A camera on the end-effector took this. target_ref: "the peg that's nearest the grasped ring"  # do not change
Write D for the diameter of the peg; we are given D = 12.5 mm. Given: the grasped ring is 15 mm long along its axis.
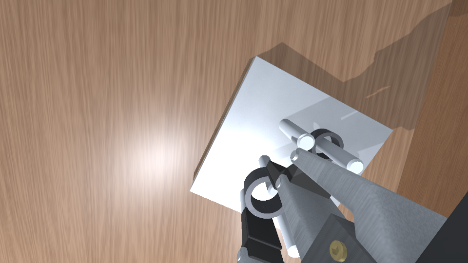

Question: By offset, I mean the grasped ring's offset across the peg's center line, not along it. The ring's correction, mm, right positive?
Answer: 7.5 mm

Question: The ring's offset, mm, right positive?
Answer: -7.5 mm

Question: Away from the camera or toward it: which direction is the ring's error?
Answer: Toward the camera.
